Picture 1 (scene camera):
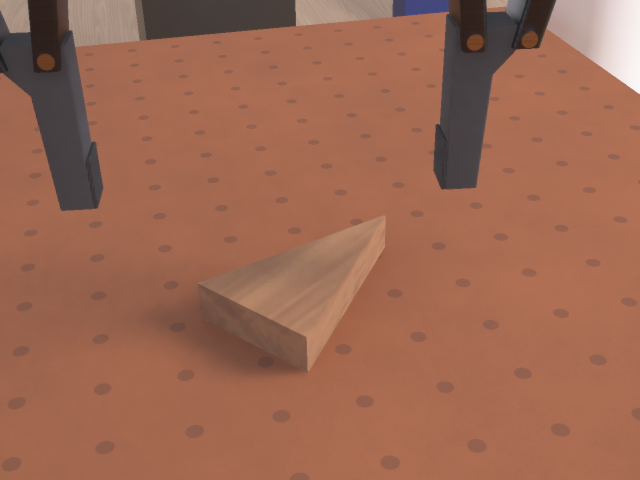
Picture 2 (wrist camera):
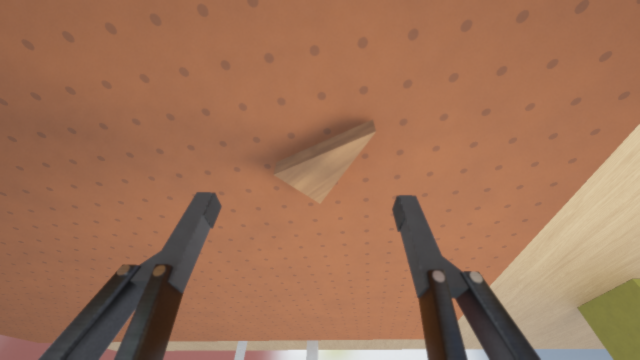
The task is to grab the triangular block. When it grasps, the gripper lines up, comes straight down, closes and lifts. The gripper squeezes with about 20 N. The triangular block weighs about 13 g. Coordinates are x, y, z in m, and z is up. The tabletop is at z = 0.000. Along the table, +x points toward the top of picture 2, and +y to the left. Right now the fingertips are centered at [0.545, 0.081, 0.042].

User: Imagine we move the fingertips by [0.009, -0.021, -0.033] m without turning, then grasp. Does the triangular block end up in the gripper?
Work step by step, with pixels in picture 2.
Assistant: Open fingertips: [263, 152] and [419, 154]
Their height above the table: 0.009 m
Way in: clear.
The fingers overlap it by 0.005 m from their tips.
Width at the pads: 0.036 m
Once gripped, the pads press on it about 20° from head-on.
Weight: about 13 g
Center of mass: [320, 167], 0.015 m horizontally from the middle of where it's gripped
The pads can hold that.
Answer: Yes.

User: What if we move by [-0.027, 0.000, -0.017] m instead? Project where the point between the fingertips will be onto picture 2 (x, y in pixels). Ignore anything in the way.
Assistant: [309, 206]

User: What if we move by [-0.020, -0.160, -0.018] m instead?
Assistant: [541, 203]

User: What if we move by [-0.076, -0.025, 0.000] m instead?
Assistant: [340, 261]
